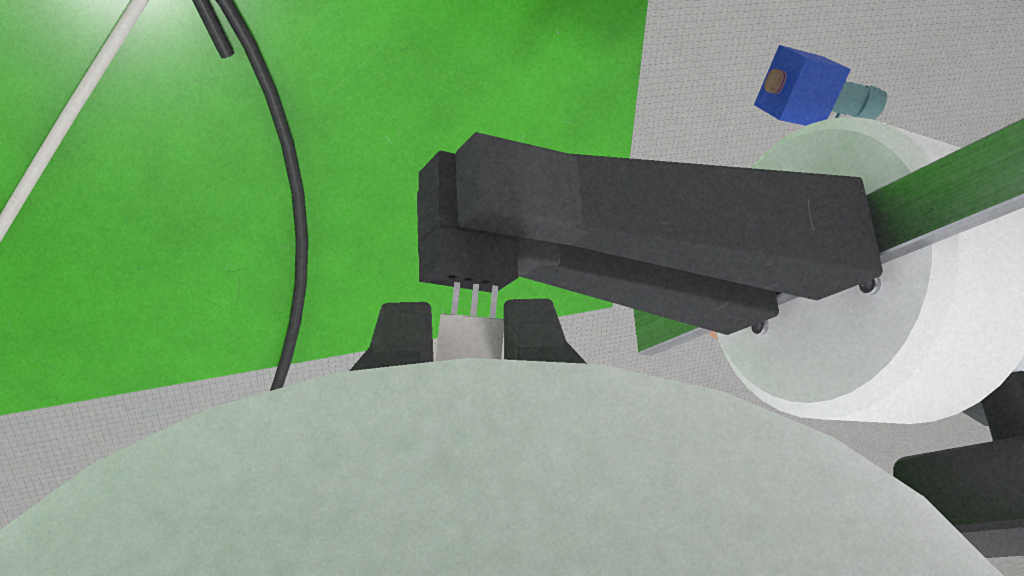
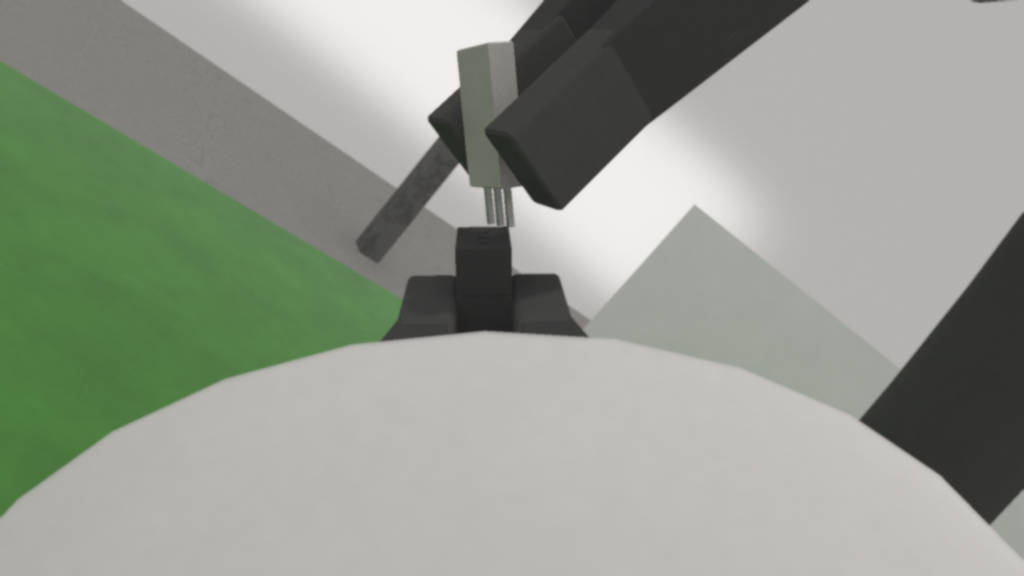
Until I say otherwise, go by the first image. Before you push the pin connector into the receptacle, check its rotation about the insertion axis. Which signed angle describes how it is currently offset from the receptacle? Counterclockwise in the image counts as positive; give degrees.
+27°
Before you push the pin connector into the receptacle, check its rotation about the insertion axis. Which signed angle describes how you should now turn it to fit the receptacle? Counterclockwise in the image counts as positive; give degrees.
-27°
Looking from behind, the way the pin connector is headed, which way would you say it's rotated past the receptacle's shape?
Counterclockwise.
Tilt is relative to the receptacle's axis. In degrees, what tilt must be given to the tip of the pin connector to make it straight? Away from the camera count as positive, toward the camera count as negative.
+2°
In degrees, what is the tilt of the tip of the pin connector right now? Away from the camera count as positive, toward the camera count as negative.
-2°
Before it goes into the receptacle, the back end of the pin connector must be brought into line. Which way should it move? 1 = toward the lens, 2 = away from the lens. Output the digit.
1
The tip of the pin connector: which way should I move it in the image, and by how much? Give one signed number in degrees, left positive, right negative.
7°
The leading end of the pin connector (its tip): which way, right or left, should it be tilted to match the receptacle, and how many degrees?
Left, 7°
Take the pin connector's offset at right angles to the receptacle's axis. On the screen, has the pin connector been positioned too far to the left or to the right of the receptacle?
It has been positioned too far to the right.
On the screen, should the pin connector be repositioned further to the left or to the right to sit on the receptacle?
It should be repositioned further to the left.
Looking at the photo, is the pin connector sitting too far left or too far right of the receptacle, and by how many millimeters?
Too far right, 1.4 mm
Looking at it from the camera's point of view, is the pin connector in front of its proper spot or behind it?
front
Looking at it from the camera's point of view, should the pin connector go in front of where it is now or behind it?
behind
